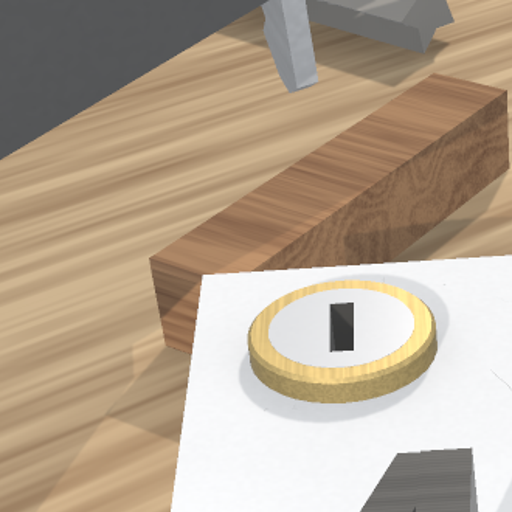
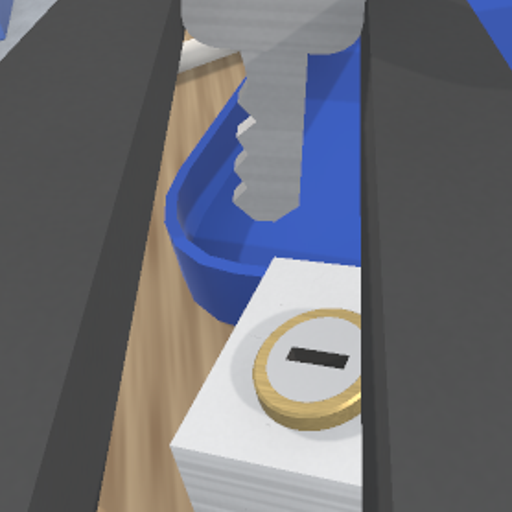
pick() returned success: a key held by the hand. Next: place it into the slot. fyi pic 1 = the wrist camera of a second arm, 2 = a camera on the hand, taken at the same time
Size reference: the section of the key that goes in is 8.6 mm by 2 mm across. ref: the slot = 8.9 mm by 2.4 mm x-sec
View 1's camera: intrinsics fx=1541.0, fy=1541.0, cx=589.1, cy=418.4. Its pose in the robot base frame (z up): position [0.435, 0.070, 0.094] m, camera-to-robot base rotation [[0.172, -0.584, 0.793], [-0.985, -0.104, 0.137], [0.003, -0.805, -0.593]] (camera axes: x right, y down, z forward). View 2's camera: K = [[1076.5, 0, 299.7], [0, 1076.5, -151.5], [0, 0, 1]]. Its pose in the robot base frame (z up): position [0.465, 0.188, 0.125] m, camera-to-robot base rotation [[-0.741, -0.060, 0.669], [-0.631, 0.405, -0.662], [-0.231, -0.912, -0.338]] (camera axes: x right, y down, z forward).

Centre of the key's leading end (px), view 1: (294, 81)
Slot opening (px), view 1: (341, 326)
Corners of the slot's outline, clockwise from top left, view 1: (330, 304), (353, 302), (354, 350), (329, 352)
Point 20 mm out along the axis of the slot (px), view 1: (321, 145)
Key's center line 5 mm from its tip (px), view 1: (287, 37)
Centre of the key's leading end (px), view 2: (265, 215)
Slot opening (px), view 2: (317, 357)
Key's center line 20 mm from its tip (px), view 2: (269, 95)
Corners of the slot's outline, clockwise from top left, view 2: (291, 346), (349, 355), (343, 369), (285, 360)
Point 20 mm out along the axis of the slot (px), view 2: (283, 244)
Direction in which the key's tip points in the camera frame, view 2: [-0.04, 0.88, 0.48]
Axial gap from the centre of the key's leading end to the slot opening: 26.4 mm
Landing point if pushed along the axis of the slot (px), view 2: (311, 368)
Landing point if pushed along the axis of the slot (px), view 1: (324, 327)
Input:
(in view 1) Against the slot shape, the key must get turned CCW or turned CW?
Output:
CW
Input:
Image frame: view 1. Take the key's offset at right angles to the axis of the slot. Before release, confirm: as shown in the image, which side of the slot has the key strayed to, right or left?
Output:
Left
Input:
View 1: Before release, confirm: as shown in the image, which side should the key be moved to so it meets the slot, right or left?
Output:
Right
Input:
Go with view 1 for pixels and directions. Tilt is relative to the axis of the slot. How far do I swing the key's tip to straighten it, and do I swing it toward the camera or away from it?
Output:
18°, toward the camera
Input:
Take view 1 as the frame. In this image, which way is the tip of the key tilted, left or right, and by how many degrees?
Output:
Right, 3 degrees
